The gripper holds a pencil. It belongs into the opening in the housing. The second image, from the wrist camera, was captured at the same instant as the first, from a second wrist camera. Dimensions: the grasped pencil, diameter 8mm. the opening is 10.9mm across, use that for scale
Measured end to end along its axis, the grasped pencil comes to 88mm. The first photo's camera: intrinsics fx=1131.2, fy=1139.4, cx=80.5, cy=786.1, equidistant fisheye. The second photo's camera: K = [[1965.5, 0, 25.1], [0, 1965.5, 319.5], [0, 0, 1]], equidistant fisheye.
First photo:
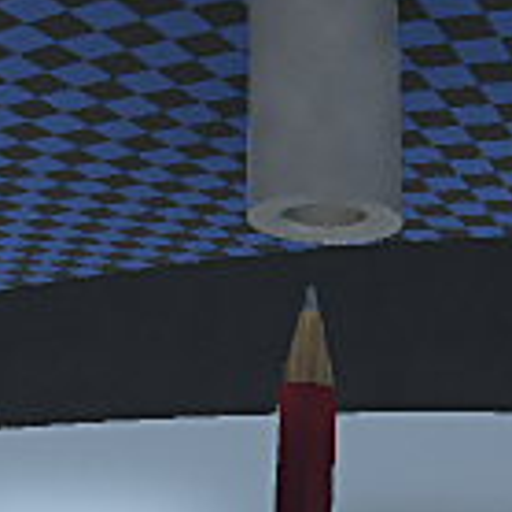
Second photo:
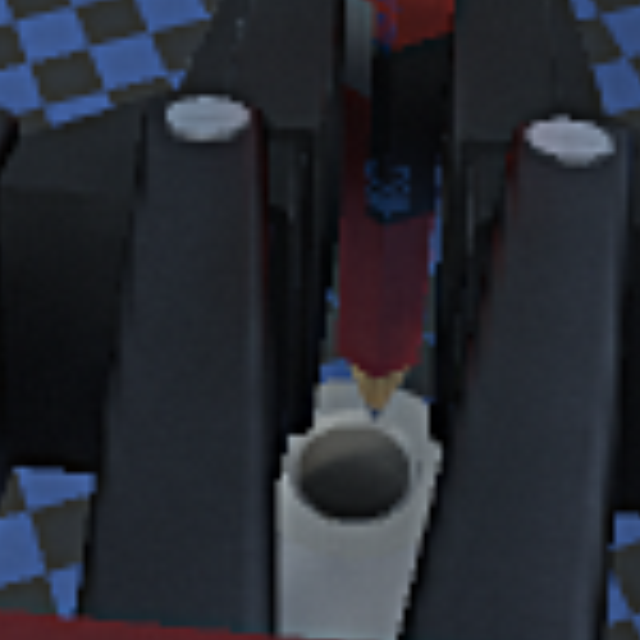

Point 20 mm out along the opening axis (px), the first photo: [322, 369]
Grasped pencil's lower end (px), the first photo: [311, 287]
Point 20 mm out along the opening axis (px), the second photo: [359, 343]
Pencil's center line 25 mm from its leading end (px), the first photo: [304, 476]
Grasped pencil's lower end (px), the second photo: [374, 414]
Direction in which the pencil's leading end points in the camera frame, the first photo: [0.07, -1.00, -0.07]
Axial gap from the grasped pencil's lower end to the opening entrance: 9.3 mm
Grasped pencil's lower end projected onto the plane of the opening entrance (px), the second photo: [371, 468]
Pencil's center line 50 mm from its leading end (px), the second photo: [396, 81]
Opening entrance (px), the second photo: [354, 466]
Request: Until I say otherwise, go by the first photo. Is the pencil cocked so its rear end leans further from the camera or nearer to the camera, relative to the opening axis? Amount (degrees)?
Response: Nearer, 6°
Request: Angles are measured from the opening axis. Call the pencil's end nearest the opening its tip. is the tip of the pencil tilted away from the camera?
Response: yes
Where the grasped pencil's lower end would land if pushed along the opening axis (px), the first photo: [311, 220]
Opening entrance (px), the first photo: [324, 220]
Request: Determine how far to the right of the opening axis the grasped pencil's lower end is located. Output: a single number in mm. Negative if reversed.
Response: -1.7
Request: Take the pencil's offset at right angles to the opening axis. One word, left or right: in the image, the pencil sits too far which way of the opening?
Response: left
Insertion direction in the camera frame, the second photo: [0.11, 0.59, 0.80]
